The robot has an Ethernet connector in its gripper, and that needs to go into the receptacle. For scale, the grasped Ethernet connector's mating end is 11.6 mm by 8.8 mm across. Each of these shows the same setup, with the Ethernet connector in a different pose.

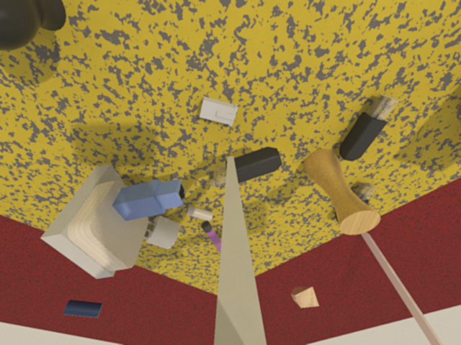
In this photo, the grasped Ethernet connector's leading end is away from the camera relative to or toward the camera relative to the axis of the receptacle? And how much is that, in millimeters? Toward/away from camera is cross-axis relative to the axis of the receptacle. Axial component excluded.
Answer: 0.4 mm away
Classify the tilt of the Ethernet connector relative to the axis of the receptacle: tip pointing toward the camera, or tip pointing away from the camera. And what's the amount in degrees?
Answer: 4° away
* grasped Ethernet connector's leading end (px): [210, 179]
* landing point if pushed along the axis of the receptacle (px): [180, 185]
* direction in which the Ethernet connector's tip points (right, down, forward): [-0.93, 0.31, 0.20]

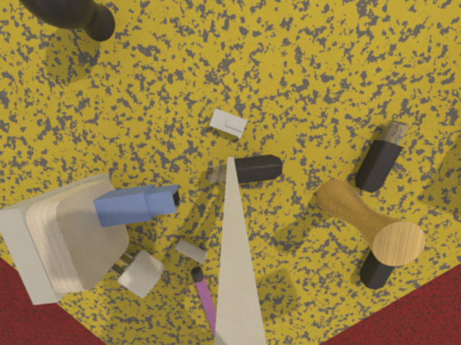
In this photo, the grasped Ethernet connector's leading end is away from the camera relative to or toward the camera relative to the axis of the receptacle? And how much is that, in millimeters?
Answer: 17.6 mm away
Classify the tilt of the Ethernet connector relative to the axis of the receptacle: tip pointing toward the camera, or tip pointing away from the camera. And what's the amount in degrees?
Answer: 0°
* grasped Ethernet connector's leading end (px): [208, 174]
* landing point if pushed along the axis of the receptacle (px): [181, 178]
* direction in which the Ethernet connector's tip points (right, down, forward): [-0.99, 0.12, 0.08]

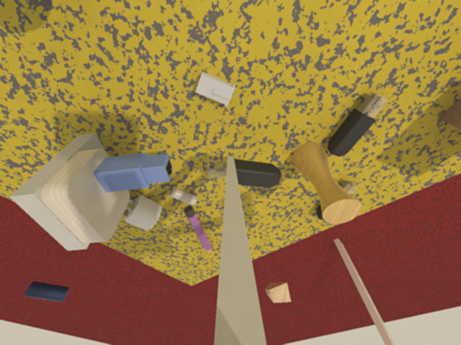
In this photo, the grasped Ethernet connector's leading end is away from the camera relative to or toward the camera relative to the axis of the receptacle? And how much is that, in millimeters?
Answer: 2.1 mm toward
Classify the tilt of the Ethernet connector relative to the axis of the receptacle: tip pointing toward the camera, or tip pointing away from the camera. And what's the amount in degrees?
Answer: 10° toward
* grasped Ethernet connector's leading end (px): [208, 168]
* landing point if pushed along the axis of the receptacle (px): [168, 173]
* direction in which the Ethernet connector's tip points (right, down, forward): [-0.99, -0.11, -0.12]

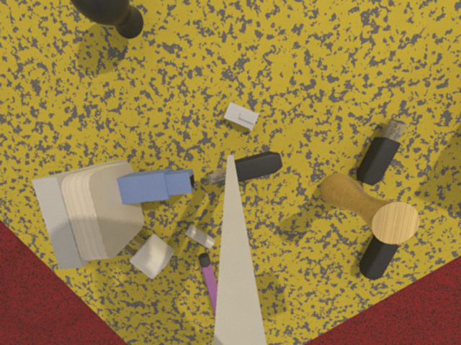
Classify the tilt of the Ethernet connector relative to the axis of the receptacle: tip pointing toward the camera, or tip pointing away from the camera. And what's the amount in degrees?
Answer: 1° away
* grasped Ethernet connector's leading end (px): [209, 177]
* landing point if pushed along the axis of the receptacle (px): [194, 179]
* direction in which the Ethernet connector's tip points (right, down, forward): [-0.96, 0.25, 0.09]

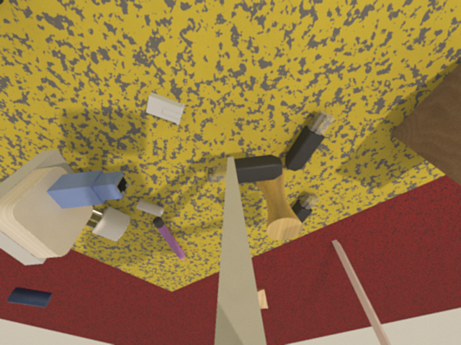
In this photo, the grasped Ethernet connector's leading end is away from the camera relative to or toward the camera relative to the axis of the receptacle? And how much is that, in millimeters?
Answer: 0.0 mm
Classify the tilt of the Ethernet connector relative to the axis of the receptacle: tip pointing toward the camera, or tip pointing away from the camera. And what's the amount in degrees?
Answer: 0°
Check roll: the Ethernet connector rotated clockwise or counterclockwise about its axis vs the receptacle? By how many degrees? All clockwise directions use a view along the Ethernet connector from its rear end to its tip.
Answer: 0°
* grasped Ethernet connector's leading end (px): [208, 174]
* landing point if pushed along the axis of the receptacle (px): [122, 184]
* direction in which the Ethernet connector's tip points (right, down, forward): [-0.99, 0.12, 0.08]
